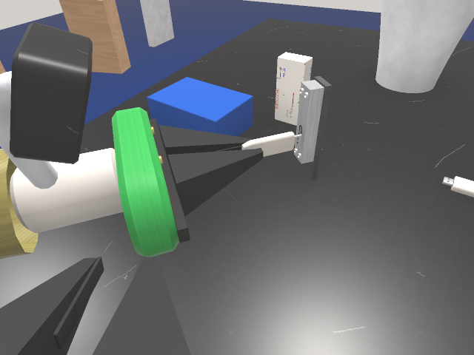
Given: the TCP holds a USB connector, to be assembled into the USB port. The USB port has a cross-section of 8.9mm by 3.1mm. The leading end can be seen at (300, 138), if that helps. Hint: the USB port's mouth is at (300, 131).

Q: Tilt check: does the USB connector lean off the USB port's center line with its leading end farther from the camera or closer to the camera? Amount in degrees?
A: 2 degrees farther
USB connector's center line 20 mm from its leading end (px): (276, 144)
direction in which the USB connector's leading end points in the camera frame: [0.95, -0.23, 0.23]
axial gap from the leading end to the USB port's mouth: 1.4 mm
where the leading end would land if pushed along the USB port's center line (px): (302, 138)
